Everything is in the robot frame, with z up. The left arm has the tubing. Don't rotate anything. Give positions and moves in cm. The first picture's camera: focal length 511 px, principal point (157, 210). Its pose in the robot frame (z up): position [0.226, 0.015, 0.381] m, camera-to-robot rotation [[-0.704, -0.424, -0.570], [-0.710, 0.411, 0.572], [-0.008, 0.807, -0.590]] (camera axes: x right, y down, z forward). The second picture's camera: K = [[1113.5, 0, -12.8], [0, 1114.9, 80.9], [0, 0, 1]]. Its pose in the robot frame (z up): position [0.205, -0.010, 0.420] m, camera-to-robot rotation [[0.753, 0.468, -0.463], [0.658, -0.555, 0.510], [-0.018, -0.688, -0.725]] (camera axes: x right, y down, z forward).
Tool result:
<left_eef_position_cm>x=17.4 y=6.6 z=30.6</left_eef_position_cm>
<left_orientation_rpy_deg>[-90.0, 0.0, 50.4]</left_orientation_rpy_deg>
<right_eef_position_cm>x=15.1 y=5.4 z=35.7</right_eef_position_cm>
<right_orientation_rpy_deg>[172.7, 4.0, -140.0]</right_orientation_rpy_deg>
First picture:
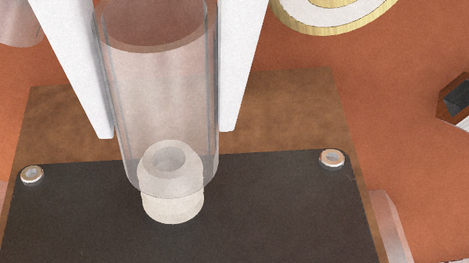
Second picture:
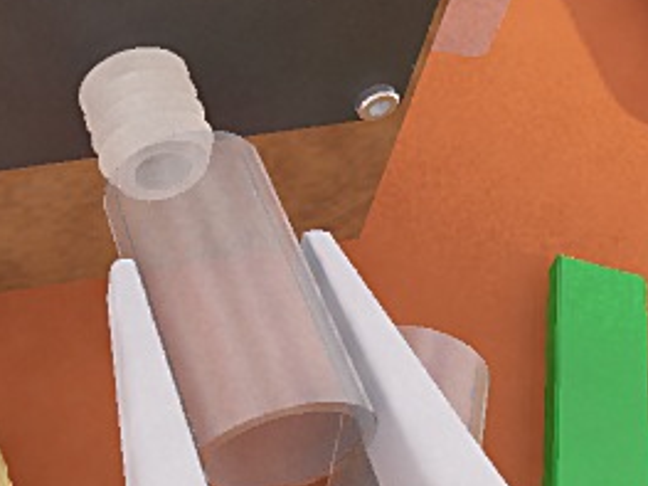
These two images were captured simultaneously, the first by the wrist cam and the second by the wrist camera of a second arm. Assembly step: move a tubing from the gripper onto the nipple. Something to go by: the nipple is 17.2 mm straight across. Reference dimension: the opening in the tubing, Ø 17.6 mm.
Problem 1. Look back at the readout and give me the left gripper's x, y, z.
x=17.4 y=6.6 z=30.6

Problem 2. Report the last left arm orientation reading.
[-90.0, 0.0, 50.4]

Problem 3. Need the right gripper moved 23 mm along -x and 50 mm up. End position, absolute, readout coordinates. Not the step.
x=12.8 y=5.4 z=40.7

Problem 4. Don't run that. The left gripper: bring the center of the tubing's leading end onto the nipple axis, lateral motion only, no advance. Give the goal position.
x=17.5 y=6.7 z=29.6
